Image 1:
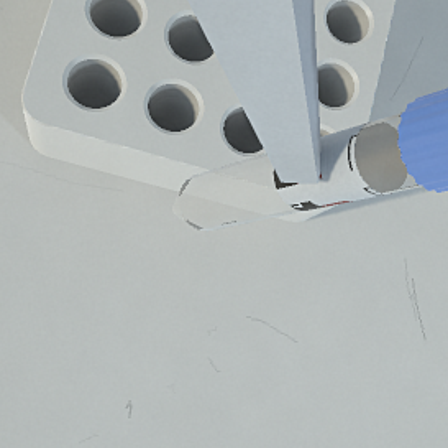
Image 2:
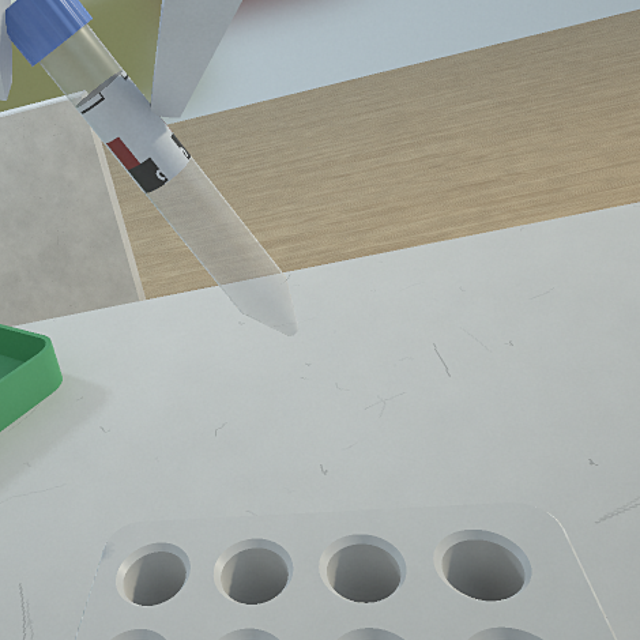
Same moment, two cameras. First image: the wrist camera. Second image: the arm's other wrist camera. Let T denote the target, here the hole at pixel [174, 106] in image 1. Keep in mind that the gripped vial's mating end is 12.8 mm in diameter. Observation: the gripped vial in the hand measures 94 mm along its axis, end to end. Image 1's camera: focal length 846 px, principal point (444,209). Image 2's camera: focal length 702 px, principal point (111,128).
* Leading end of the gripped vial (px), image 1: (178,208)
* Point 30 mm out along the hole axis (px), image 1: (188,76)
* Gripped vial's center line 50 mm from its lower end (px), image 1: (312,175)
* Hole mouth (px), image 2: (361,566)
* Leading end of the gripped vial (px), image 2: (292,331)
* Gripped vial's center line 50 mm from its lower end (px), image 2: (157,161)
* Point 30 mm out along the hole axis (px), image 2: (327,425)
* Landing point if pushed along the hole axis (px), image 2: (323,455)
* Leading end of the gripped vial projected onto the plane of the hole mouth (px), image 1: (164,224)
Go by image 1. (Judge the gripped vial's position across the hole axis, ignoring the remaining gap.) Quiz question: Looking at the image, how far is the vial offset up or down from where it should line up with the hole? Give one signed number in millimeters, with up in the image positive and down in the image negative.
-32.2 mm
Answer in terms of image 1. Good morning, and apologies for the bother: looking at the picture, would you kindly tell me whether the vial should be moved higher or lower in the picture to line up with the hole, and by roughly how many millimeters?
Higher, by 32.2 mm
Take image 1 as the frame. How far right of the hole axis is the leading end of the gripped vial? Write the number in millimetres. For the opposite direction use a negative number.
-1.0
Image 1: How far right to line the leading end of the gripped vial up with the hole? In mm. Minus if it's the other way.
1.0
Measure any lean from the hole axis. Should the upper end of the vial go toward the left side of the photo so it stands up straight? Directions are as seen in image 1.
Yes
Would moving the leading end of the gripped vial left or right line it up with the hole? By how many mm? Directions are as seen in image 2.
Right, 2.2 mm
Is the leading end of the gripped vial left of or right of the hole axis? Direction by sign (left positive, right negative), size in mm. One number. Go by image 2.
2.2
